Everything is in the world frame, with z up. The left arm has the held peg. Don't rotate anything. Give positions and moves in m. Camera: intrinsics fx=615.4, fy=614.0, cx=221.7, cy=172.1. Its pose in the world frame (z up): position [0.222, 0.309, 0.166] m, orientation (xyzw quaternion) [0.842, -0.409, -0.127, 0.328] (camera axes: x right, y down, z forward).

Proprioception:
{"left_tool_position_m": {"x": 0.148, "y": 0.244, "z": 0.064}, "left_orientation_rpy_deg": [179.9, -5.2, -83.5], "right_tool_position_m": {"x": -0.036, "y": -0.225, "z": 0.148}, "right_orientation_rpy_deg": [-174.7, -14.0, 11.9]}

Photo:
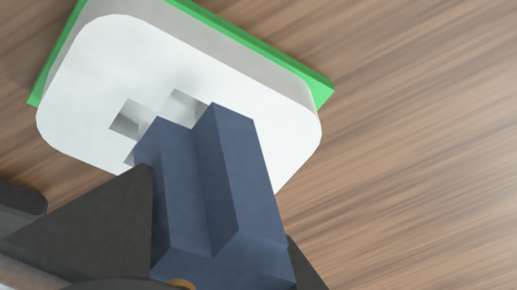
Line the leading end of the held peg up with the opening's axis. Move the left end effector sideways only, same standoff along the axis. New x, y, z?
{"x": 0.133, "y": 0.243, "z": 0.064}
